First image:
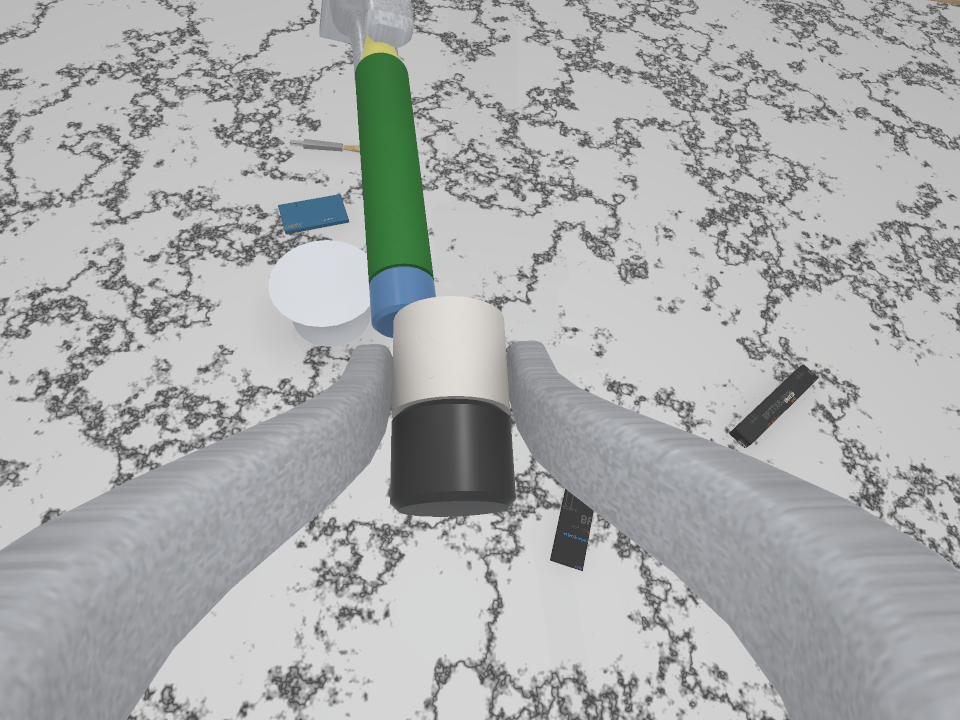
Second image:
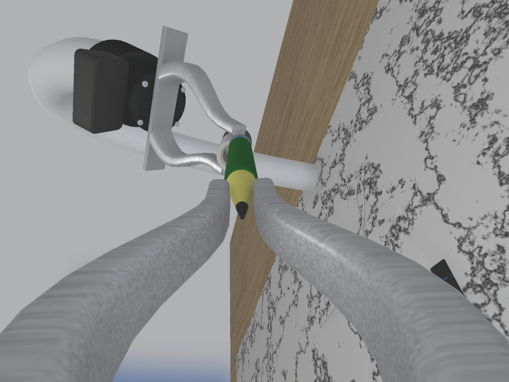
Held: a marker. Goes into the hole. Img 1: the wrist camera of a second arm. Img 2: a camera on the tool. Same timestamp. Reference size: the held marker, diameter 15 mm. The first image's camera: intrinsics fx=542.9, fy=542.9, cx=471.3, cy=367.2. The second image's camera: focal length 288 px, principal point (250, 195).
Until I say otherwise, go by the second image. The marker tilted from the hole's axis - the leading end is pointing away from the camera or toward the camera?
away
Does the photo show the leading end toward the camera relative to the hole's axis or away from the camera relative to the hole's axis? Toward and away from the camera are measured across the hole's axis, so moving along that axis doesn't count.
toward
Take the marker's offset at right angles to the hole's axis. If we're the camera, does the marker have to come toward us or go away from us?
away from us
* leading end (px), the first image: (405, 325)
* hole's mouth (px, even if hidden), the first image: (449, 323)
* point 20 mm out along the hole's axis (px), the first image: (447, 247)
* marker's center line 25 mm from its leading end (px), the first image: (397, 234)
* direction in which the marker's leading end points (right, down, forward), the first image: [0.13, 0.90, -0.40]
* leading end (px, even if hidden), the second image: (239, 144)
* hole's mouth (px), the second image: (233, 156)
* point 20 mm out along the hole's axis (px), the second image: (231, 166)
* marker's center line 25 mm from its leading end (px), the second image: (240, 153)
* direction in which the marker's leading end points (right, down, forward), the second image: [-0.04, -0.37, 0.93]
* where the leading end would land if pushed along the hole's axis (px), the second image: (240, 144)
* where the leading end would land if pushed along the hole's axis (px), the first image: (405, 328)
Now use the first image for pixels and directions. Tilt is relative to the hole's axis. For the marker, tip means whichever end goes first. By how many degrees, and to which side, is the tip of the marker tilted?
5° to the right
